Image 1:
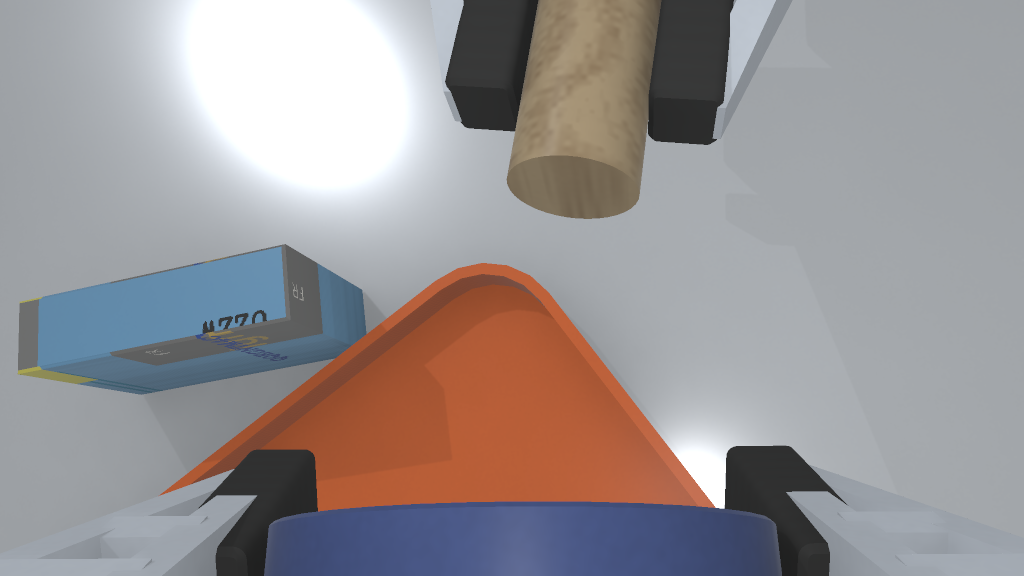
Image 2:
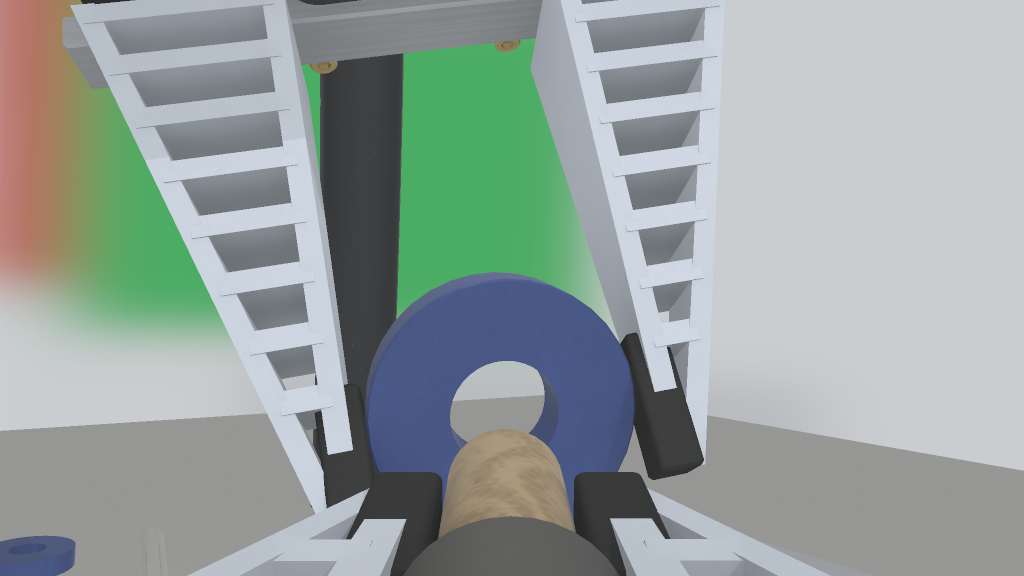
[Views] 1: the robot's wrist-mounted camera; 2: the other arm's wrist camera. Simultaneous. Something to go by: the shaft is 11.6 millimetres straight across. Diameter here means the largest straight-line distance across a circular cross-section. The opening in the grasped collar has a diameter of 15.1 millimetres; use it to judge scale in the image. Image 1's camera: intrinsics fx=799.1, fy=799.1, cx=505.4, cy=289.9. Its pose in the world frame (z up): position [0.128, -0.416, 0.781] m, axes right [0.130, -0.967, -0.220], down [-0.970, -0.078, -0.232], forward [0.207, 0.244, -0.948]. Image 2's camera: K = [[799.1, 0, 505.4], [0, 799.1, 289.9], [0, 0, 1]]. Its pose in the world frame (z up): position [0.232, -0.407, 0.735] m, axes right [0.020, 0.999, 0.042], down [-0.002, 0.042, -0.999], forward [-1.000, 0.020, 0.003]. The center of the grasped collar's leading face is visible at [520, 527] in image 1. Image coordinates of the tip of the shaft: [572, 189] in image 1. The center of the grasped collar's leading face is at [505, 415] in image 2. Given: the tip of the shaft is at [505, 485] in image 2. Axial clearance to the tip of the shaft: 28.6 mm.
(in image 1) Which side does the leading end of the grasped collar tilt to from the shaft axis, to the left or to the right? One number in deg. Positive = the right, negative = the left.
-9
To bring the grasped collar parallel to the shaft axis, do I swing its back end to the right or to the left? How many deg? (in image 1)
left, 9°
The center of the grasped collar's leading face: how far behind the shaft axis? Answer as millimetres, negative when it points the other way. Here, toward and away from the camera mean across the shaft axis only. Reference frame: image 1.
1.2
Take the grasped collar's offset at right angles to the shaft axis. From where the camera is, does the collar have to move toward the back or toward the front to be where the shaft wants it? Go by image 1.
front
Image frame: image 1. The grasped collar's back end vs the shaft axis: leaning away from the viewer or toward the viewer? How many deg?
toward, 1°
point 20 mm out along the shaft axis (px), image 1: [539, 414]
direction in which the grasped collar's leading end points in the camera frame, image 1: [0.00, -0.93, 0.36]
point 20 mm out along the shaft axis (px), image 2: [503, 425]
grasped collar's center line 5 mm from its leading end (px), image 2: [498, 405]
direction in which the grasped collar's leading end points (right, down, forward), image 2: [0.18, 0.13, -0.98]
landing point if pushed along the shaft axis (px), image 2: [508, 495]
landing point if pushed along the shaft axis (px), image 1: [569, 195]
